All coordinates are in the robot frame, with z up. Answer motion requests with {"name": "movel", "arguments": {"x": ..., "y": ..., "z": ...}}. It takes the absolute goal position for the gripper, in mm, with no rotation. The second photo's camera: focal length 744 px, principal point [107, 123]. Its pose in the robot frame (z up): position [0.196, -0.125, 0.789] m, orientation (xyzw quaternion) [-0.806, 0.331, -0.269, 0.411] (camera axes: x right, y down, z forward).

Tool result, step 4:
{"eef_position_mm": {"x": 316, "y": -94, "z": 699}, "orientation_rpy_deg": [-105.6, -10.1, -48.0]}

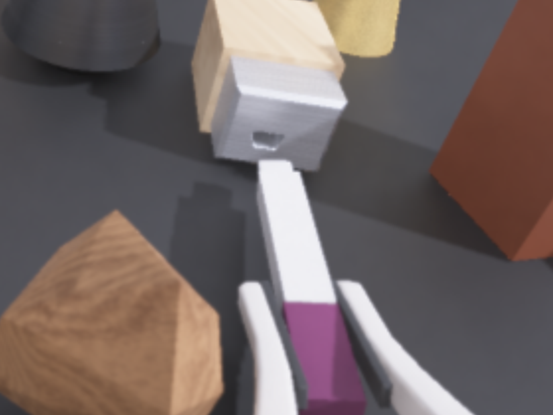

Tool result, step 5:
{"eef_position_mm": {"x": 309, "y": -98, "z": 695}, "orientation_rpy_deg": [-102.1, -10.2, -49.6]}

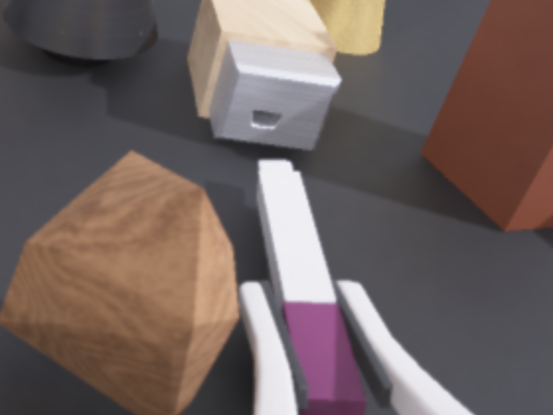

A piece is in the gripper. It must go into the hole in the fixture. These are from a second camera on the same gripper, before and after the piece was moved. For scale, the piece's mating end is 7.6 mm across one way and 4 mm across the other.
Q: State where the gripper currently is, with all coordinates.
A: {"x": 309, "y": -98, "z": 695}

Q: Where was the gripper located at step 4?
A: {"x": 316, "y": -94, "z": 699}
